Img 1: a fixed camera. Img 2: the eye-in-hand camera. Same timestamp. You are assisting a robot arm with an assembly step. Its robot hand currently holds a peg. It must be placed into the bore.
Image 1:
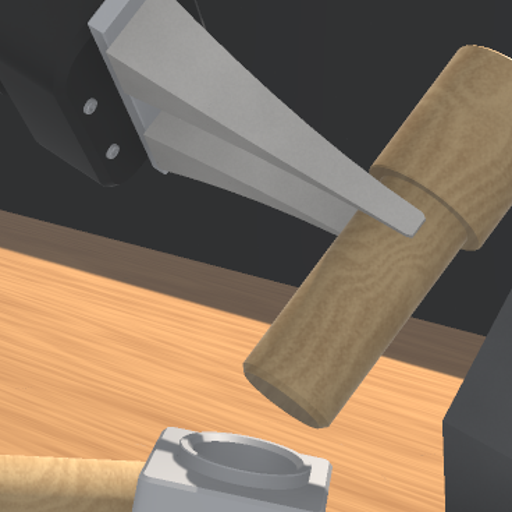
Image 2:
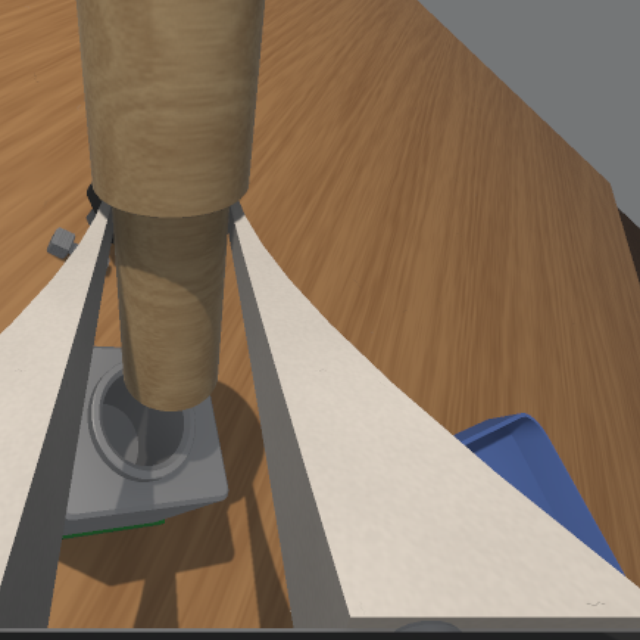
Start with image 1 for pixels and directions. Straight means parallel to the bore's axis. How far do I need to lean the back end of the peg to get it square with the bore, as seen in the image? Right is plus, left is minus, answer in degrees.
-25°
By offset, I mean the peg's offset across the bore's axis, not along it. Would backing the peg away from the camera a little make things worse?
No
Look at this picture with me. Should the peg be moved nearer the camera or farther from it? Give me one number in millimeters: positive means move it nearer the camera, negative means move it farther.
-1.4 mm
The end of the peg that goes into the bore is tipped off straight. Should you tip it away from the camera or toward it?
away
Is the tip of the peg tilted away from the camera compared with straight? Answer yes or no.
no
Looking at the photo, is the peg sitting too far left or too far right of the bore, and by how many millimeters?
Too far right, 7.1 mm
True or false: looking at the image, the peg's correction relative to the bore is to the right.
False
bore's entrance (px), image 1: (245, 452)
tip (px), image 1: (281, 400)
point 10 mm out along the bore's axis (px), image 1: (252, 420)
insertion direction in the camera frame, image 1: [-0.17, 0.95, 0.25]
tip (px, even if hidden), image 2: (170, 375)
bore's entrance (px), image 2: (146, 414)
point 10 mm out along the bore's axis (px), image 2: (159, 405)
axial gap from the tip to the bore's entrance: 17.8 mm
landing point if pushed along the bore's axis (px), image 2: (147, 392)
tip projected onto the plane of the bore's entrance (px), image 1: (269, 458)
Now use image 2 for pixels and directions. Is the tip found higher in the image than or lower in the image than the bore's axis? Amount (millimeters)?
higher, 5.6 mm
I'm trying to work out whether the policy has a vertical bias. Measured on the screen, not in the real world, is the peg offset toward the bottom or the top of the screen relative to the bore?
Top
